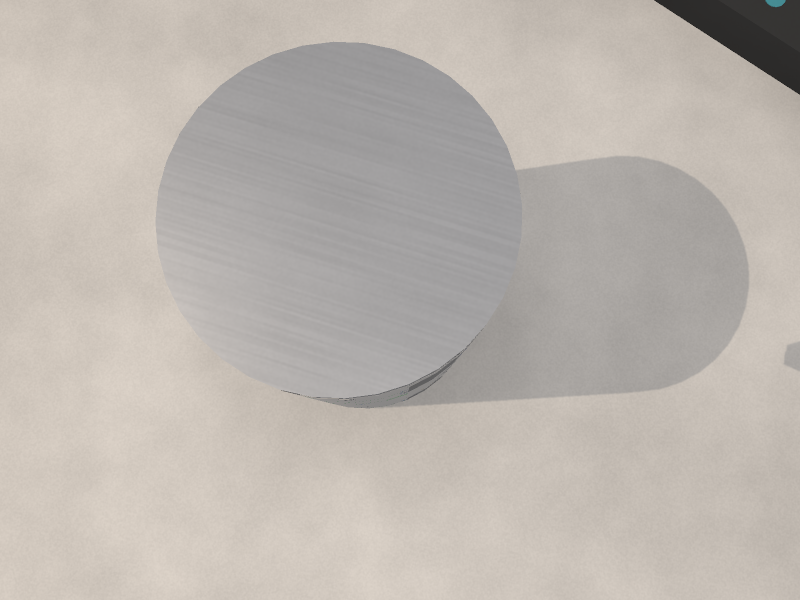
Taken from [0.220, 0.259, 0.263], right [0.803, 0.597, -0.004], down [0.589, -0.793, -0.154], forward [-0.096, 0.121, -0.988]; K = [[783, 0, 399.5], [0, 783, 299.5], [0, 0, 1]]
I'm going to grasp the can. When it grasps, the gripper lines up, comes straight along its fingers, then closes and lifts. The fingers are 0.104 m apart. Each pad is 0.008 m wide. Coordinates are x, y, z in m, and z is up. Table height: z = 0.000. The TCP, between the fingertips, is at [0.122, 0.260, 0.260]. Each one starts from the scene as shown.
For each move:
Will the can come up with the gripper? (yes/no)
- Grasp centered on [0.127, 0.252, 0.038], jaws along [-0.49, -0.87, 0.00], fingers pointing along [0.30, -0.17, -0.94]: no
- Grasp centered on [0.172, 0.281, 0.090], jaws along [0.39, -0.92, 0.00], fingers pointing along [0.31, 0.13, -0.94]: yes
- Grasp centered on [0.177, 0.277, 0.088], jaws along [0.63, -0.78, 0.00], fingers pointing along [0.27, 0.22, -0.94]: yes
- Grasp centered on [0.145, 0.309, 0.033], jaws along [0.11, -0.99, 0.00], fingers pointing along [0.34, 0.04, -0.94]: no
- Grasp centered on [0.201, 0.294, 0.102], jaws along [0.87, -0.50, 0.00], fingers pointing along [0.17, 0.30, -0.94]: yes
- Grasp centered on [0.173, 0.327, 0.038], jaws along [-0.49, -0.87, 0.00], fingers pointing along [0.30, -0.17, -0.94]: no
